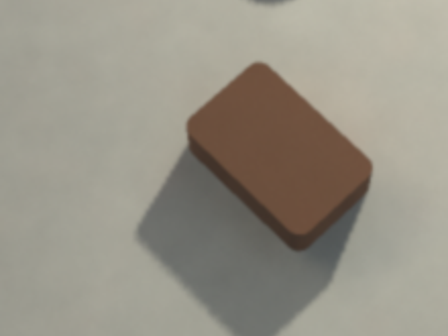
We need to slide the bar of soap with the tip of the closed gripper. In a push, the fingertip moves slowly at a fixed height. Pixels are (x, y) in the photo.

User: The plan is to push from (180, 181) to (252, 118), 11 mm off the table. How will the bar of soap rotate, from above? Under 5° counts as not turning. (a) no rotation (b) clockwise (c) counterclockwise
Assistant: b
